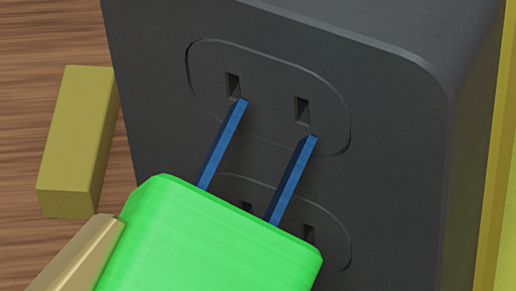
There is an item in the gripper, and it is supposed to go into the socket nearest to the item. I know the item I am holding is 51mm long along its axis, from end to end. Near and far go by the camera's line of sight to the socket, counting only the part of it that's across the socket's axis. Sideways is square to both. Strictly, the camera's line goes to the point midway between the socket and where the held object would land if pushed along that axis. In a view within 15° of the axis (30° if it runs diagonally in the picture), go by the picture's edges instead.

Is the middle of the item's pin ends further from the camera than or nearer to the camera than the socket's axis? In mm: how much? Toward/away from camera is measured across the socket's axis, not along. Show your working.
Tip at (275, 119), socket at (267, 99)
Gap along the axis ≈ 5.2 mm
Pushed straight in, it lands at (288, 96)
Its miss has a component of 13.7 px nearer to the camera
Scale that way ≈ 3.25 px/mm
Offset = 13.7 / 3.25 = 4.2 mm
Answer: nearer, 4.2 mm

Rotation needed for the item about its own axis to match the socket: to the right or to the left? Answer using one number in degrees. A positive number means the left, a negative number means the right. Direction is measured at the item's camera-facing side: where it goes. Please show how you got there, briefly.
Across its tip, its midline runs from (236, 99) to (313, 139)
Matched to the socket, that would run from (236, 105) to (314, 134)
So it's rolled about 27° to the right
Answer: 27

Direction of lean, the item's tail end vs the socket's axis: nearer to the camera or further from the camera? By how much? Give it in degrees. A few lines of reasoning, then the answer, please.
If it were straight, the item would be seen about 58° from end-on
It's seen about 74° from end-on
Its tail end leans 74 - 58 = 16° further from the camera, so its tip points nearer to the camera
Answer: further, 16°

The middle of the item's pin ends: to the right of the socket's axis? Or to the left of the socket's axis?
right

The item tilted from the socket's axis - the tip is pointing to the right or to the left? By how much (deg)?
left, 5°

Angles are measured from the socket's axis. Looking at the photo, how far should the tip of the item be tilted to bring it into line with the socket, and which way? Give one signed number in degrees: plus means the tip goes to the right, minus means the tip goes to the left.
5°

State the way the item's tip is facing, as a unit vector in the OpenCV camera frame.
[0.38, -0.85, 0.36]

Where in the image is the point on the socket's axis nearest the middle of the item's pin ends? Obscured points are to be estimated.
(253, 122)
